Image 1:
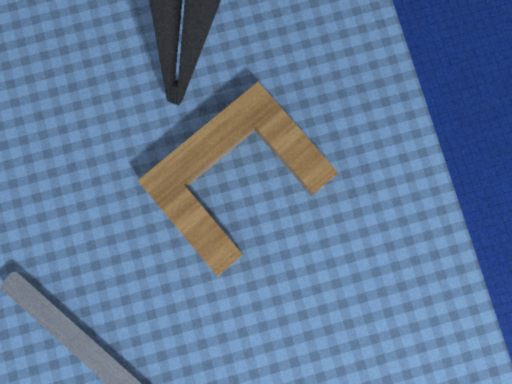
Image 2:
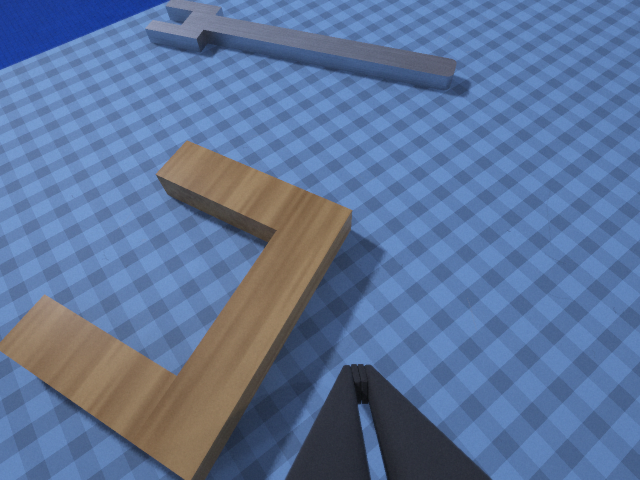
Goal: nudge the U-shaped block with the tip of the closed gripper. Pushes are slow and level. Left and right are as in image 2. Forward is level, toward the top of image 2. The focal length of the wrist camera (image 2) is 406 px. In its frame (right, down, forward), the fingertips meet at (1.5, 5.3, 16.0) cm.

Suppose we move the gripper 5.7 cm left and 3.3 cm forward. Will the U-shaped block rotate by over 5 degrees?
No

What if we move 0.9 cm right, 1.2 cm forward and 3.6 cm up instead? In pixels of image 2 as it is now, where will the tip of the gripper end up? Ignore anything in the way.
(389, 314)

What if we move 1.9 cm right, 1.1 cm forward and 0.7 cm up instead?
(406, 341)
